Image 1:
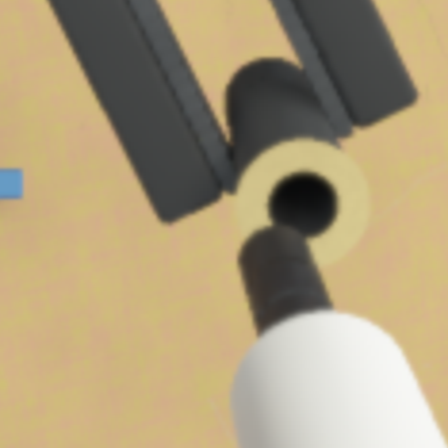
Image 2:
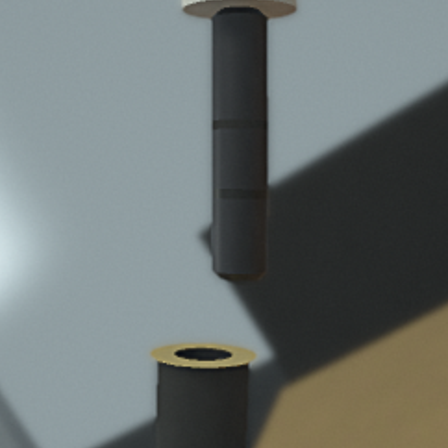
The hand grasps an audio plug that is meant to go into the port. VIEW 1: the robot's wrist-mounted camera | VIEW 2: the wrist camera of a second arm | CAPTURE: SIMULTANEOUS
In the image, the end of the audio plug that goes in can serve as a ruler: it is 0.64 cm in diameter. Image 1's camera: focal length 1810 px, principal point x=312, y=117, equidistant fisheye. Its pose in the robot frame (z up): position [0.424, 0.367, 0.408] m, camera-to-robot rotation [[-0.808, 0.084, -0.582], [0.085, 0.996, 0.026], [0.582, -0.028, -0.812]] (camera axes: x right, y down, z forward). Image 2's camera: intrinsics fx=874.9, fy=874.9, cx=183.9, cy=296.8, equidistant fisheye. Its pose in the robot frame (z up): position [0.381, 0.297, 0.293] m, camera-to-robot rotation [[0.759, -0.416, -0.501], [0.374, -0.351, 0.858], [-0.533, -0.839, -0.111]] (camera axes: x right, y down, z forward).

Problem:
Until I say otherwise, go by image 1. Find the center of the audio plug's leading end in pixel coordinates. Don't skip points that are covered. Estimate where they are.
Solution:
x=273, y=256

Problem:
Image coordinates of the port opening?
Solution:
x=303, y=205

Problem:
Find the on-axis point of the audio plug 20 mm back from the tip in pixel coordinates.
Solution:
x=303, y=344

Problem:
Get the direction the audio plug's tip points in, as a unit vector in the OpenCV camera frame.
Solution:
[-0.13, -0.26, 0.96]

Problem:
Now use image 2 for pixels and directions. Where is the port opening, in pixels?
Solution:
x=203, y=354

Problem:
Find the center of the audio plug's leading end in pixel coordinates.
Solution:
x=239, y=279

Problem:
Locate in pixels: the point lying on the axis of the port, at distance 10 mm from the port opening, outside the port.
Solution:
x=205, y=265

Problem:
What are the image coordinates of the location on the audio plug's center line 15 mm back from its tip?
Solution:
x=240, y=144

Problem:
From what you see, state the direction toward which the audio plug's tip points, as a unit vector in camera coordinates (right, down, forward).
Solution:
[0.00, 0.99, 0.12]

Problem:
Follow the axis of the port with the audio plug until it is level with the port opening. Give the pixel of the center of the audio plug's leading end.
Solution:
x=237, y=354

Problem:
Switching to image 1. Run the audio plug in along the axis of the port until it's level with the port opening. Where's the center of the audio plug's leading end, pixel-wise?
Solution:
x=266, y=227

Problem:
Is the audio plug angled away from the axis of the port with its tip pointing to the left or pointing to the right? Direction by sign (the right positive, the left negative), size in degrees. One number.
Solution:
-2

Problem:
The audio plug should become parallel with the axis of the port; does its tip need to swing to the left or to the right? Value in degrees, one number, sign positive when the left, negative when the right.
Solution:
-2

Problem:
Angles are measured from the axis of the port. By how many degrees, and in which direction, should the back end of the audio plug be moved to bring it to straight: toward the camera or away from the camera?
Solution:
2°, toward the camera

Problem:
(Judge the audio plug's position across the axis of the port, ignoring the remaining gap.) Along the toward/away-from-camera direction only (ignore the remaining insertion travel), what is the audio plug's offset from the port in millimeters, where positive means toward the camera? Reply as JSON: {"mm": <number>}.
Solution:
{"mm": -1.1}

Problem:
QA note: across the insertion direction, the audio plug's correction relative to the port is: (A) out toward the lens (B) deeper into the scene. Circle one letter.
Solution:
A
